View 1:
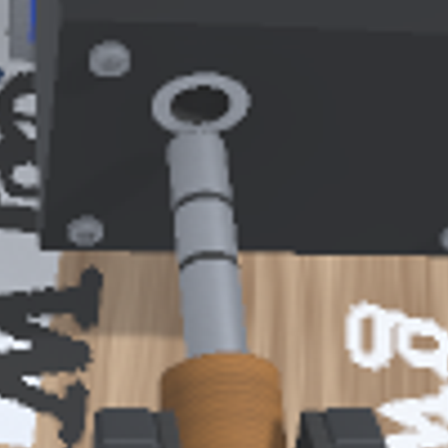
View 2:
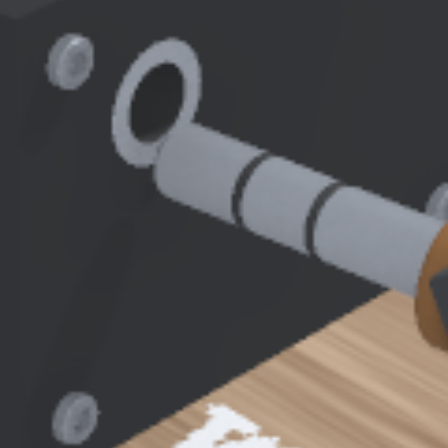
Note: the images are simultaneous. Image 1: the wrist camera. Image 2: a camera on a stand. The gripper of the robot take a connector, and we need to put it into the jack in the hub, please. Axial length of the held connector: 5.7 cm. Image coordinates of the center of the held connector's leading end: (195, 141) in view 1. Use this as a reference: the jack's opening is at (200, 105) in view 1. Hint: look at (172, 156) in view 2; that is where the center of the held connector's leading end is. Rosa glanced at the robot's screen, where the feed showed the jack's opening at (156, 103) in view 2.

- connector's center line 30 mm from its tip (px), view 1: (219, 381)
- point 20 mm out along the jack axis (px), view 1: (217, 259)
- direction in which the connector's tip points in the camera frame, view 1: [0.01, -0.87, 0.50]
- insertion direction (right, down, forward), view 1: [0.01, -0.87, 0.50]
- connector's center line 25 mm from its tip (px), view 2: (414, 254)
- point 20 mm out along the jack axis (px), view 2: (348, 178)
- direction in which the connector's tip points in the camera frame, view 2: [-0.73, -0.30, 0.62]
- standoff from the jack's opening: 1.8 mm
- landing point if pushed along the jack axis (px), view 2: (156, 150)
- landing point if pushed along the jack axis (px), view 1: (194, 128)
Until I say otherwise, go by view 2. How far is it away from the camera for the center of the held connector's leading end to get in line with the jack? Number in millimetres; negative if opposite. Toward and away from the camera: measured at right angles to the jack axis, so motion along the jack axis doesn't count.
-2.3
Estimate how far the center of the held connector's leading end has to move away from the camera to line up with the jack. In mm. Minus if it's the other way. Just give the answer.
-2.3
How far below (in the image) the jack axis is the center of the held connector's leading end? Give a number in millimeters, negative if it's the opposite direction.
3.6
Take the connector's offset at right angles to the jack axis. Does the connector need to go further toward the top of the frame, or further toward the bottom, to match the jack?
Further toward the top
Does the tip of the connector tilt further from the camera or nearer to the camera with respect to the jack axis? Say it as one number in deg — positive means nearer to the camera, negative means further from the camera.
0
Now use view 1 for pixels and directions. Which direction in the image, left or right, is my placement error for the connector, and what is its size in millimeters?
Left, 1.0 mm
